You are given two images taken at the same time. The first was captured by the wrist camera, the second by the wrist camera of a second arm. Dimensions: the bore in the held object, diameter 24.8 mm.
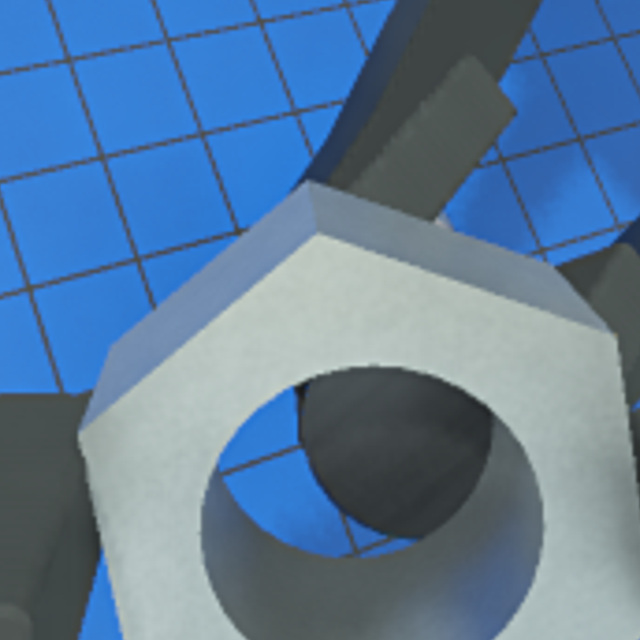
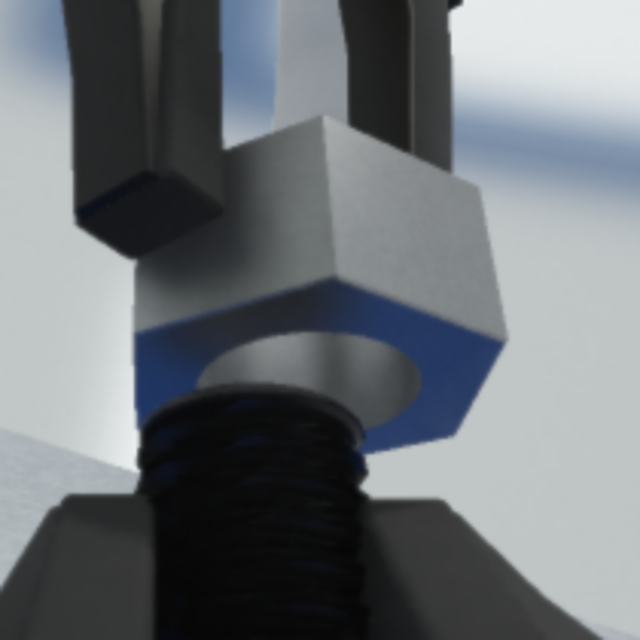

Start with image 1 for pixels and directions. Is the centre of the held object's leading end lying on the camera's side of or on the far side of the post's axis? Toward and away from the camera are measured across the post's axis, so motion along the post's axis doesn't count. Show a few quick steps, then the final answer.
Image 1: leading end at (352, 425), post at (424, 427)
Image 2: leading end at (307, 390), post at (249, 431)
Let g be the gap along the axis, d the offset away from image 1's camera, and s the offset to the right in image 1
s ≈ -6.2 mm
In image 1 it looks -2.2 mm out along the axis: 0.38 g + 0.92 d + 0.06 s = -2.2
In image 2 it looks 4.3 mm out along the axis: 0.9 g - 0.14 d + 0.41 s = 4.3
Solving: g = 6.9 mm, d = -4.8 mm
Answer: Camera's side
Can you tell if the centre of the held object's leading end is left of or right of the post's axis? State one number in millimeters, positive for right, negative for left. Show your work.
Leading end at (352, 425), post at (424, 427)
Gap along the axis ≈ 6.8 mm
Pushed straight on, it lands at (346, 398)
Its miss has a component of 66.5 px left
Scale that way ≈ 10.75 px/mm
Offset = 66.5 / 10.75 = 6.2 mm
Answer: -6.2
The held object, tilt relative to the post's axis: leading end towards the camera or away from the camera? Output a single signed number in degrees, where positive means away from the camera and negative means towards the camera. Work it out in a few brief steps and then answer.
Leading end at (352, 425)
20 mm back along its center line: (371, 529)
If it were straight, that would be at (374, 527)
The difference has a component of 0.5 px away from the camera
At about 13.06 px/mm, that's 0.5 / 13.06 = 0.0 mm
Its rear end leans asin(0.0 / 20) = 0° that way
Answer: 0
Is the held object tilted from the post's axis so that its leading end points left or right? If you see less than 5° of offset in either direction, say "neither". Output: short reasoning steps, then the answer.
Leading end at (352, 425)
20 mm back along its center line: (371, 529)
If it were straight, that would be at (374, 527)
The difference has a component of 2.8 px left
At about 13.87 px/mm, that's 2.8 / 13.87 = 0.2 mm
Its rear end leans asin(0.2 / 20) = 1° that way, so its leading end points right
Answer: neither
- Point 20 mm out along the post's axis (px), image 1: (459, 523)
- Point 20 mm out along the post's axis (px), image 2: (244, 272)
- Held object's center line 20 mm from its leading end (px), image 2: (298, 244)
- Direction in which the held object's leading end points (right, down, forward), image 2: [-0.01, 0.84, -0.54]
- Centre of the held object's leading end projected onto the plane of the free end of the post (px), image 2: (311, 447)
